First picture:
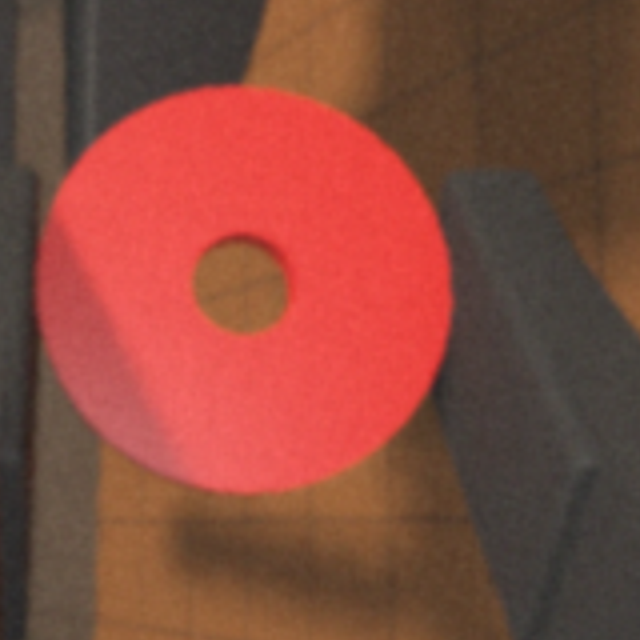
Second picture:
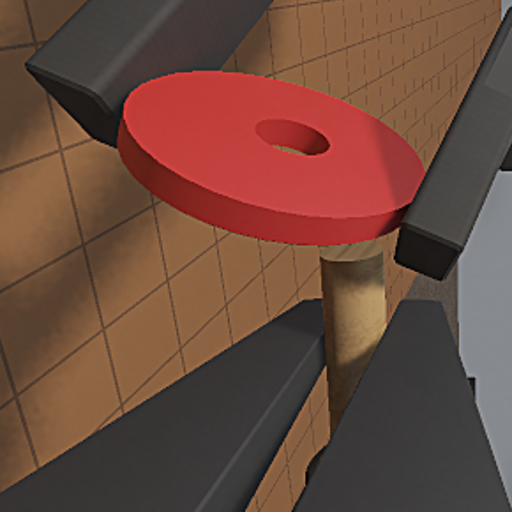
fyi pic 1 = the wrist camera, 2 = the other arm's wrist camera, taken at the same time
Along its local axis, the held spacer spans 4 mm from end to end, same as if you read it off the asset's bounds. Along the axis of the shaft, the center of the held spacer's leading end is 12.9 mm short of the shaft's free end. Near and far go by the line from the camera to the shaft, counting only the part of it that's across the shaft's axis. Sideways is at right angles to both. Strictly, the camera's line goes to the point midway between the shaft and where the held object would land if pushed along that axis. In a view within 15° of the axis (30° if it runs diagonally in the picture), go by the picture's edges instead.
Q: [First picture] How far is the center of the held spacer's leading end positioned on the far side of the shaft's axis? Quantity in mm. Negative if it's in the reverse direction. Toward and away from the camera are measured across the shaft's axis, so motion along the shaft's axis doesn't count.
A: 8
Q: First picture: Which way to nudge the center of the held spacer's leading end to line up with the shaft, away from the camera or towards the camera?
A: Towards
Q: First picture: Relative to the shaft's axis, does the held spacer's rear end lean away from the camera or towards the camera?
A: Towards
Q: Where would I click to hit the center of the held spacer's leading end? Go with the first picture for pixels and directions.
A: [237, 293]
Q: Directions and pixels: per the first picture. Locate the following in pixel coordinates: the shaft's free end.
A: [98, 311]
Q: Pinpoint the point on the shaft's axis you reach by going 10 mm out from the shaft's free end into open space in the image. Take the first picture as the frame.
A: [145, 310]
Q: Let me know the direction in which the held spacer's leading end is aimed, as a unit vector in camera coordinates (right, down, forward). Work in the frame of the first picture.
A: [-0.01, 0.19, 0.98]
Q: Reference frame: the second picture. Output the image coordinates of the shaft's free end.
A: [352, 250]
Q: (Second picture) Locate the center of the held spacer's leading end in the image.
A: [284, 163]
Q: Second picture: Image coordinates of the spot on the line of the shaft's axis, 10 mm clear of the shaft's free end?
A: [348, 182]
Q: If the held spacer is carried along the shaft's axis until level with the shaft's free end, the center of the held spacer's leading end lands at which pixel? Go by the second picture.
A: [290, 254]
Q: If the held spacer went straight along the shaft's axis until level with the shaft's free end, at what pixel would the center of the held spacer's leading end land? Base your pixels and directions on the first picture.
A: [170, 297]
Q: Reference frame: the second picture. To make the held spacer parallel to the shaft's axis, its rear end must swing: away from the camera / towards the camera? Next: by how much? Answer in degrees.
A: Away, 19 degrees
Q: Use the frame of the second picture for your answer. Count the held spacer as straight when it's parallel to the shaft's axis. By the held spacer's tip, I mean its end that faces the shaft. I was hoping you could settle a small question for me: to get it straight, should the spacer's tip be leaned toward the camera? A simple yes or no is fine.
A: Yes
